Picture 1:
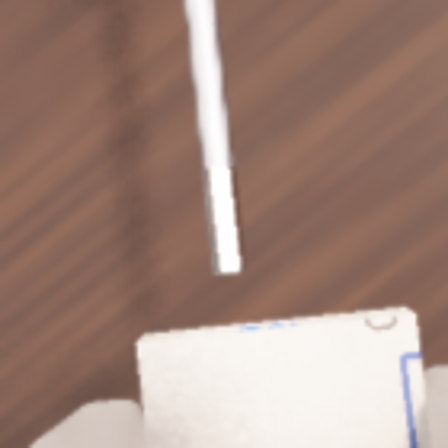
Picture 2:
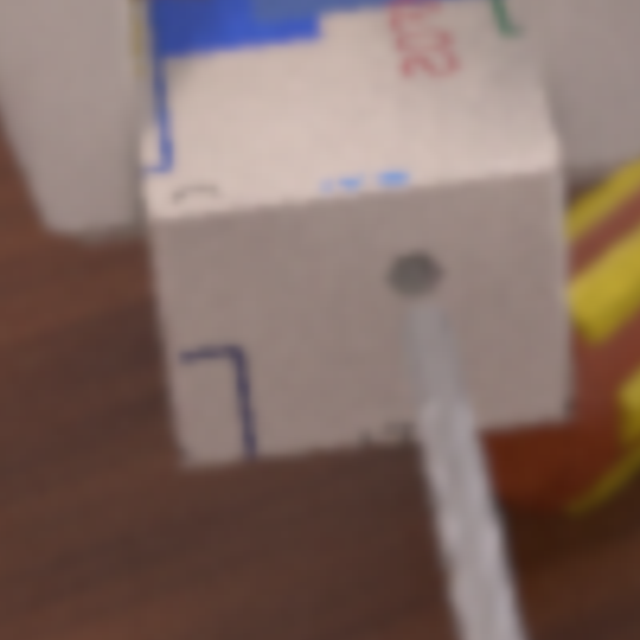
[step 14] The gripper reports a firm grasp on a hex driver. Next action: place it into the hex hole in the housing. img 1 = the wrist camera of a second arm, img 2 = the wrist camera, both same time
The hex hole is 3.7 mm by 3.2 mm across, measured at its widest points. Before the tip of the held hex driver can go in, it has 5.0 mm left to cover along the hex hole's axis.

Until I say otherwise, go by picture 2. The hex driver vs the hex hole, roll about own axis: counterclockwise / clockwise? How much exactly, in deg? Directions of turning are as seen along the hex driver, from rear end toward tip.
Hard to tell from this view: somewhere between 29° clockwise and 6° counterclockwise. A closer look or another angle would help.

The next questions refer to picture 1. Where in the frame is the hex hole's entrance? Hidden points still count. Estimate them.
(235, 327)

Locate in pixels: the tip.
(230, 273)

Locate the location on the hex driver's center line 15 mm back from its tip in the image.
(212, 116)

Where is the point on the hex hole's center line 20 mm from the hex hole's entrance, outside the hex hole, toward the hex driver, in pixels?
(212, 116)

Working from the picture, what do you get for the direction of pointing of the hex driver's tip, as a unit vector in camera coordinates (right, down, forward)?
[0.10, 0.99, -0.10]

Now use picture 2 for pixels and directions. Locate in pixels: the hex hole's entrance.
(414, 275)

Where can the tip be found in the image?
(424, 322)

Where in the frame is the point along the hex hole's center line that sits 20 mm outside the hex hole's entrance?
(456, 473)

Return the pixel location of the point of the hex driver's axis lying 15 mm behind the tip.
(456, 473)

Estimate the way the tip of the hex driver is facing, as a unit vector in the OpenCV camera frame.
[-0.06, -0.58, 0.81]

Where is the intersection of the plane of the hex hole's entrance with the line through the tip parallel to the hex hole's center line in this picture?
(414, 275)

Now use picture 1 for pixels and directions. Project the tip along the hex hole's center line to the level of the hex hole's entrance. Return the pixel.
(235, 327)

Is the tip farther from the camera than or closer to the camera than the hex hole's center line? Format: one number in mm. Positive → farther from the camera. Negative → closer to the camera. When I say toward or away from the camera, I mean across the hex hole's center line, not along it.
0.0

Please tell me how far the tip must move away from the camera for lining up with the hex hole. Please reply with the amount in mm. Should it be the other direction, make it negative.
0.0
